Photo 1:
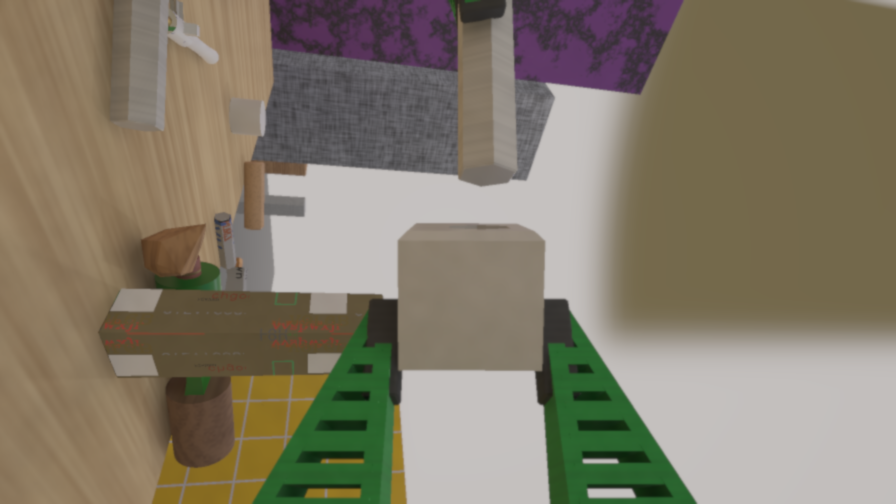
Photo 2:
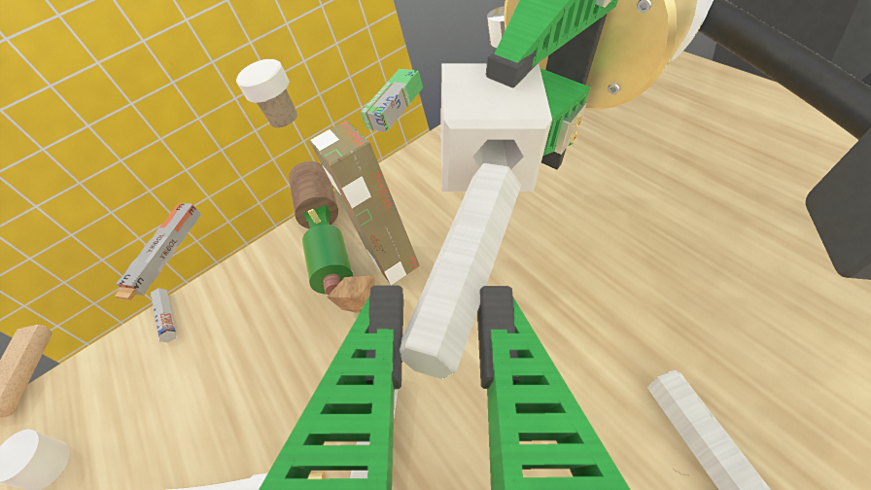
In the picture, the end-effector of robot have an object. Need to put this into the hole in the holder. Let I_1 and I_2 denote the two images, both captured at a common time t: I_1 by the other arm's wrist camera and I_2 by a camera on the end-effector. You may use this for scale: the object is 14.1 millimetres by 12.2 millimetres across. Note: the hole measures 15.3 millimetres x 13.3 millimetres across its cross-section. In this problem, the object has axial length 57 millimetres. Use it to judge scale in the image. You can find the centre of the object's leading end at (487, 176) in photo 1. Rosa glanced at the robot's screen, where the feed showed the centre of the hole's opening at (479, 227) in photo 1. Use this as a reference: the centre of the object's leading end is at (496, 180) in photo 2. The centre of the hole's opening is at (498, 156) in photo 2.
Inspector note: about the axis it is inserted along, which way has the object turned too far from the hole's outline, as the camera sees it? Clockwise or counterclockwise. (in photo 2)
counterclockwise

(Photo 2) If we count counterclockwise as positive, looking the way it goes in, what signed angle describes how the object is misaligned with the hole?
8°

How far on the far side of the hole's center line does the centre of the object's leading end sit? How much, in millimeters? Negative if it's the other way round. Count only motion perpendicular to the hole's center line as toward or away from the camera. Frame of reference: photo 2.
-2

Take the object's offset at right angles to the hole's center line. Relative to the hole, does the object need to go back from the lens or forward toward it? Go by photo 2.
Back from the lens, 2 mm.

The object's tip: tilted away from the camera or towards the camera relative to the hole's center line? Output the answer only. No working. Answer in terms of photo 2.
away

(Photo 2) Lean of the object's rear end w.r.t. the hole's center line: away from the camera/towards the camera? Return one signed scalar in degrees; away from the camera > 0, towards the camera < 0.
-4

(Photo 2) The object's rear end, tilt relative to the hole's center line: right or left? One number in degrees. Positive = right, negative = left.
-20

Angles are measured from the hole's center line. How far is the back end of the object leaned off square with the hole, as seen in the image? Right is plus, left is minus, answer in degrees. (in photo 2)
-20°
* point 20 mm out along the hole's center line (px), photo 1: (479, 136)
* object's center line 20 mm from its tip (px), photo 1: (485, 97)
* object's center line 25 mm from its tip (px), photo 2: (470, 248)
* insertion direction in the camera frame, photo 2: [-0.01, -0.81, 0.59]
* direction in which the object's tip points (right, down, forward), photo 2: [0.34, -0.76, 0.56]
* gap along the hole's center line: 11 mm
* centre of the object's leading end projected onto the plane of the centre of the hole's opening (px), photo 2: (493, 152)
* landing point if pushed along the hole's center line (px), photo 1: (486, 226)
